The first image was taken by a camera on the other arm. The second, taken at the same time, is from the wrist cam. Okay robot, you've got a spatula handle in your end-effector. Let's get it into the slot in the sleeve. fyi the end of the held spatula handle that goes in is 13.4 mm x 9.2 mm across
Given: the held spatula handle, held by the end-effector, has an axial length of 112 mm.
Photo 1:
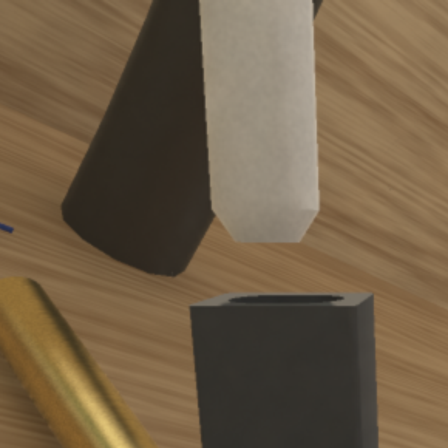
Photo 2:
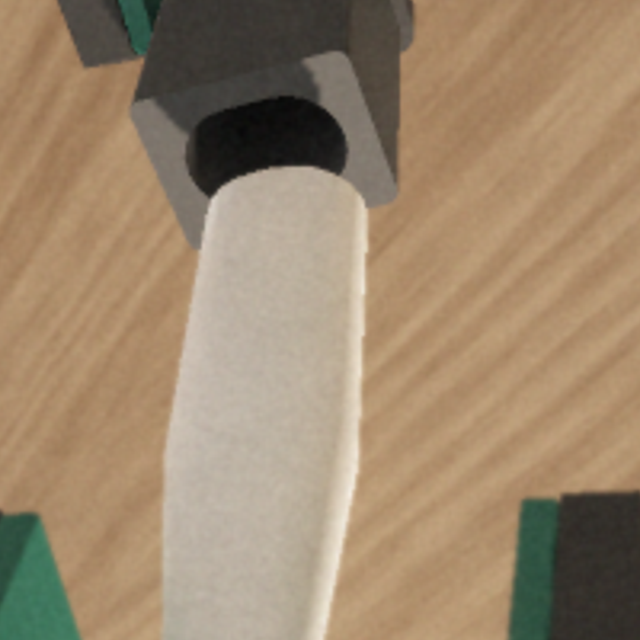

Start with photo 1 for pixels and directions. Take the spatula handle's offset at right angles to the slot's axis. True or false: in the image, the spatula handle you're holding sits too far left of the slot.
True

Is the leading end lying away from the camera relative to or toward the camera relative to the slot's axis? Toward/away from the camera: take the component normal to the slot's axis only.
Away

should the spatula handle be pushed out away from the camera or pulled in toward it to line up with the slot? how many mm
pulled in toward the camera, 1.5 mm

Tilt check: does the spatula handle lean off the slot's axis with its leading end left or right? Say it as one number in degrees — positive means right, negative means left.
-1

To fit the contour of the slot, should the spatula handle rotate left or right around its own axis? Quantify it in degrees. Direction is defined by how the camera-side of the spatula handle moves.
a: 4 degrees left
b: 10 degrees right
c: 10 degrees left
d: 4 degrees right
b

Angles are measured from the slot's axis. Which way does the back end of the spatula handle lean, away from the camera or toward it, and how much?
Away from the camera, 2 degrees.
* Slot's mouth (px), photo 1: [287, 298]
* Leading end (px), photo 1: [267, 242]
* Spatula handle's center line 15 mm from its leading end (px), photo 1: [261, 117]
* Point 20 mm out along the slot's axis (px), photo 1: [277, 133]
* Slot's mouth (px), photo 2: [266, 154]
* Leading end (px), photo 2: [290, 194]
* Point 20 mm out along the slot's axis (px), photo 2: [249, 270]
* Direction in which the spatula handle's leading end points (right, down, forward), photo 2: [-0.13, -0.59, 0.79]
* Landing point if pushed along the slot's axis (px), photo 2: [295, 156]
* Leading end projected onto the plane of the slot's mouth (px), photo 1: [270, 298]
